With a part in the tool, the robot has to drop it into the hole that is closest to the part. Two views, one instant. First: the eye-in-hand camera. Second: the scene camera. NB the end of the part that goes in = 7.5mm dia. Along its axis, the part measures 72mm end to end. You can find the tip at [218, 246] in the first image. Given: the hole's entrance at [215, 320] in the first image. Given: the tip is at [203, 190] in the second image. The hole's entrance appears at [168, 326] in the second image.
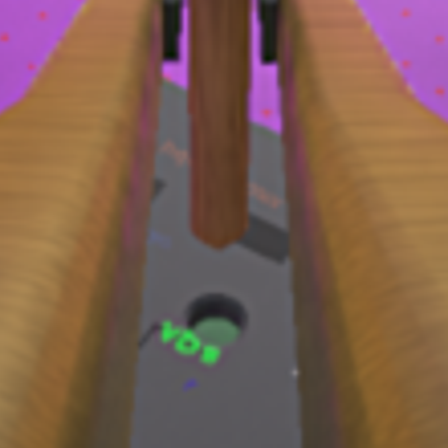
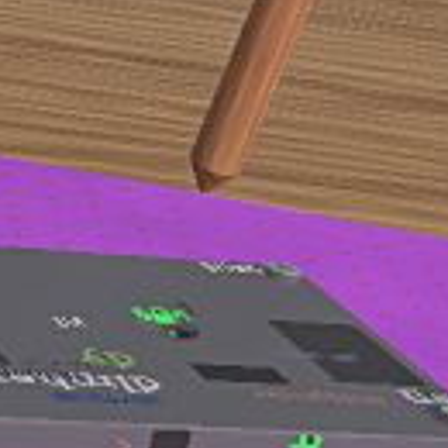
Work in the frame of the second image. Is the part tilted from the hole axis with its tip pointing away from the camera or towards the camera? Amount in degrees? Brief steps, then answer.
If it were straight, the part would be seen about 74° from end-on
It's seen about 69° from end-on
Its upper end leans 74 - 69 = 5° towards the camera, so its tip points away from the camera
So: away, 5°

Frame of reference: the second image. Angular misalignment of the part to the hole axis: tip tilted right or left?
left
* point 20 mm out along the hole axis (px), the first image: [214, 254]
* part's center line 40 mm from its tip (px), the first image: [220, 26]
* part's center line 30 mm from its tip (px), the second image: [281, 3]
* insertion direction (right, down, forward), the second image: [-0.19, 0.95, 0.25]
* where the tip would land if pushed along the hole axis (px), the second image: [169, 328]
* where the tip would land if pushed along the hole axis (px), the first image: [218, 317]

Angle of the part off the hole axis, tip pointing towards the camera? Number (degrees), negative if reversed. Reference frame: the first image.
10

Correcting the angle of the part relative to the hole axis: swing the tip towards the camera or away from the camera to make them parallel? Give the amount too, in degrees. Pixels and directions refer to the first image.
away, 10°
